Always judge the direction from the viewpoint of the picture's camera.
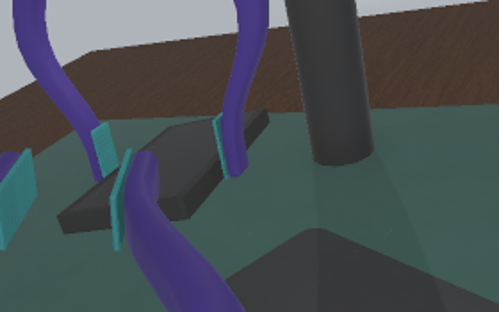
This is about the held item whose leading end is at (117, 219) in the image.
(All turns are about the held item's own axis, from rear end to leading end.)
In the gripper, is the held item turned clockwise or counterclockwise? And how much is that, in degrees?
counterclockwise, 5°
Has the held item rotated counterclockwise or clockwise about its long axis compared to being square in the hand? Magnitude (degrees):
counterclockwise, 5°
